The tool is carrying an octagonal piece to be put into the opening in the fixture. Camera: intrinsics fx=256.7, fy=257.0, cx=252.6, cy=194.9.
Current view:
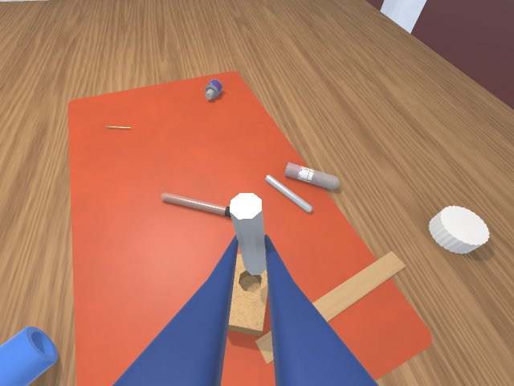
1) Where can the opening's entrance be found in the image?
(250, 280)
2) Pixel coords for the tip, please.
(255, 264)
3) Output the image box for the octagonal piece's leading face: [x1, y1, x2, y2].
[245, 254, 266, 275]
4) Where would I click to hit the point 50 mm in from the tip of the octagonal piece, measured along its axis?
(250, 234)
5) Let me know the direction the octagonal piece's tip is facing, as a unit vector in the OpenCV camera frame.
[0.08, 0.61, 0.79]
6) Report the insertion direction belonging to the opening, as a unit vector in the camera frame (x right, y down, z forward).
[-0.04, 0.59, 0.81]
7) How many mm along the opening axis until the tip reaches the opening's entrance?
Unclear from this far: probably 13 to 39 mm. A closer look would help.
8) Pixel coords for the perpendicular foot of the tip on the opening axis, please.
(251, 266)
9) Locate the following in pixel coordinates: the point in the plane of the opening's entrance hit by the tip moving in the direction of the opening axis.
(254, 278)
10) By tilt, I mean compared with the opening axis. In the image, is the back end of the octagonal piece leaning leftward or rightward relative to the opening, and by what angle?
Leftward, 7°
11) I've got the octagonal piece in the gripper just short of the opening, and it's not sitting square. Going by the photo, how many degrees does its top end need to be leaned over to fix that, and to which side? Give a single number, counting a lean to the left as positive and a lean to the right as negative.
-7°
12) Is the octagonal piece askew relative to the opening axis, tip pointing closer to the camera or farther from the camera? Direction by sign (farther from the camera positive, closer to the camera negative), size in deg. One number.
0
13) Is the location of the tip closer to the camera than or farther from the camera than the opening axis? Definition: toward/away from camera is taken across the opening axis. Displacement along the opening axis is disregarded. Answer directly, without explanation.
farther
